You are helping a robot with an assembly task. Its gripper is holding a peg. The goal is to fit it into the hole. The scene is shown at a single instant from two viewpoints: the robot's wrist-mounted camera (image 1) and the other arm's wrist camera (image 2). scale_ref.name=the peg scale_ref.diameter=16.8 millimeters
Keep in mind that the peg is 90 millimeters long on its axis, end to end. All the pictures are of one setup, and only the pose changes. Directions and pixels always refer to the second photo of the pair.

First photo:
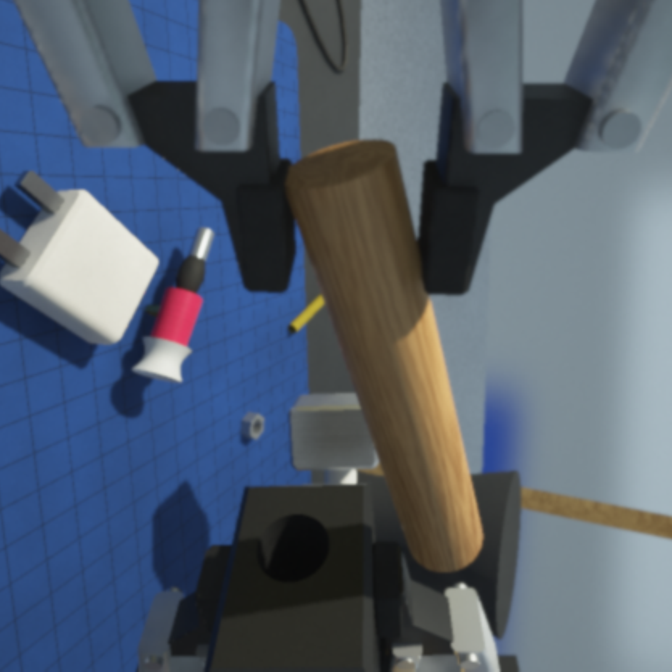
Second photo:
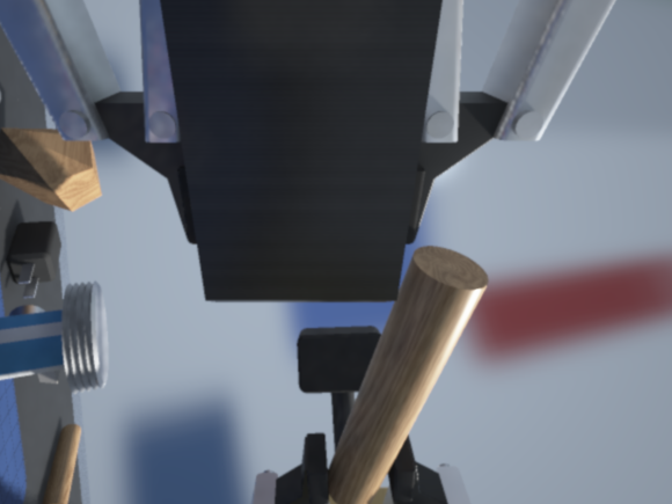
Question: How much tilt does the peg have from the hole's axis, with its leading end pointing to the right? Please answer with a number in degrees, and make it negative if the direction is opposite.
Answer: 11

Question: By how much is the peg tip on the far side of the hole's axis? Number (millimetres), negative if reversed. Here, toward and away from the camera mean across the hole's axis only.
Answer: 8

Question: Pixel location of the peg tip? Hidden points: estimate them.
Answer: (450, 266)

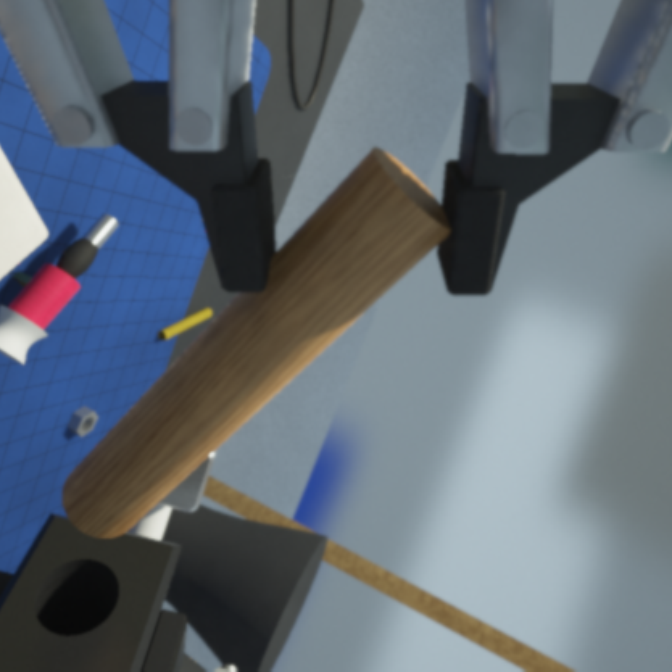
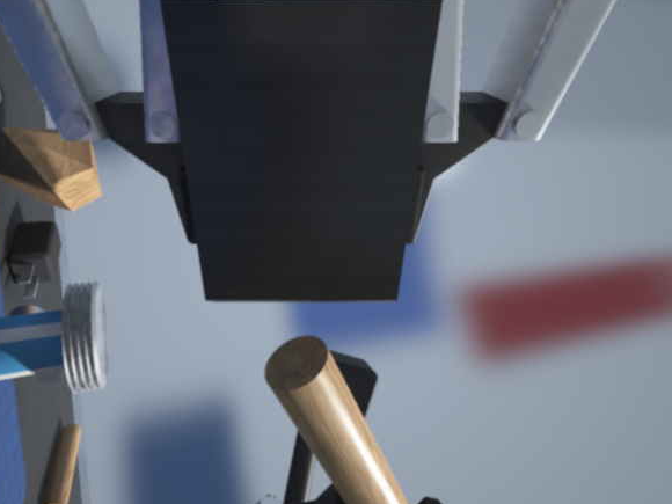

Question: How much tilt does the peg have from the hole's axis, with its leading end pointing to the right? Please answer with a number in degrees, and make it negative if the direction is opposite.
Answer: -23

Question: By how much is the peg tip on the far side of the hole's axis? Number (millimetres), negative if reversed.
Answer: -4

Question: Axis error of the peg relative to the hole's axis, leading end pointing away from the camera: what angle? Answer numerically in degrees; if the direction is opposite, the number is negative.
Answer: 1

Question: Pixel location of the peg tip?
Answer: (295, 361)

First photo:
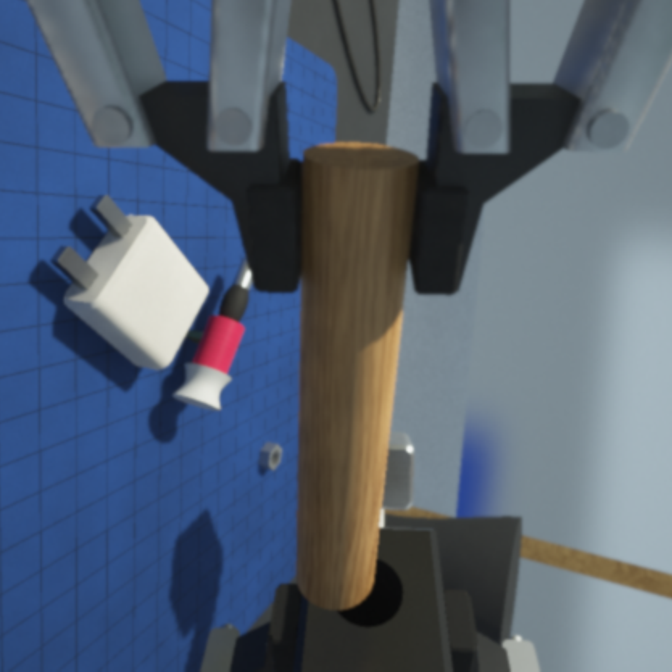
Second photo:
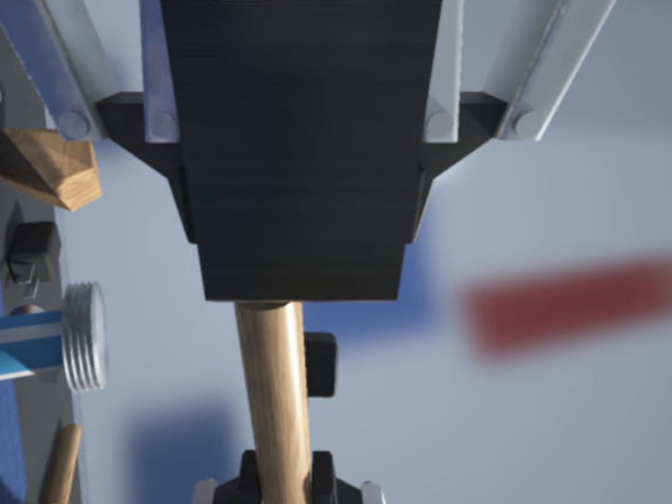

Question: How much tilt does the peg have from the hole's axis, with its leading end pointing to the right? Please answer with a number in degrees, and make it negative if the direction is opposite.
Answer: -2

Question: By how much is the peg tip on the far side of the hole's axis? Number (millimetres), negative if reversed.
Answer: 5

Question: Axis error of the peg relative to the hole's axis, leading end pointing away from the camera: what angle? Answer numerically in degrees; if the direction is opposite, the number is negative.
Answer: 3

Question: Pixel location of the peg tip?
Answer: (266, 290)
